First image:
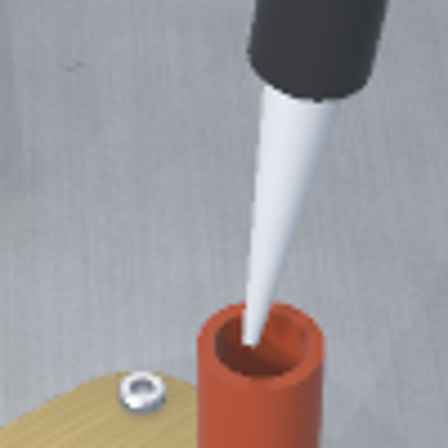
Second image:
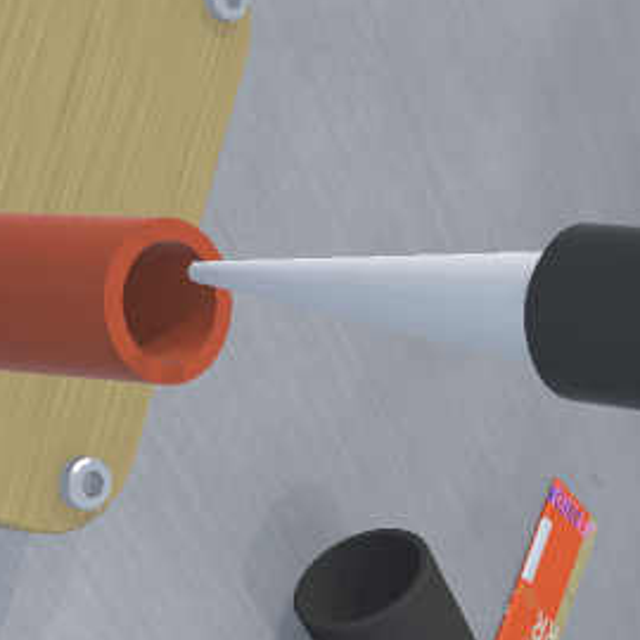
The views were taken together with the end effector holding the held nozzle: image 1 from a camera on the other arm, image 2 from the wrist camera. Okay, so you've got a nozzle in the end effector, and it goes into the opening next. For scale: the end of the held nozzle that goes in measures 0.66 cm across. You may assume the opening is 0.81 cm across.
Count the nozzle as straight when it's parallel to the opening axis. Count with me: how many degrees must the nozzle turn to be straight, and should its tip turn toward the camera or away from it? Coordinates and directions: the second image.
7.4 degrees, toward the camera.
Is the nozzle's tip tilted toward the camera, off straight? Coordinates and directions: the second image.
No.
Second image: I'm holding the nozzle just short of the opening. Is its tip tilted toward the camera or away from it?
Away from the camera.
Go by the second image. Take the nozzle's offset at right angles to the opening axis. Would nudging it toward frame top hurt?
Yes
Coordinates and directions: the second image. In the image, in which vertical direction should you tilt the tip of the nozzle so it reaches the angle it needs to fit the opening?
Down
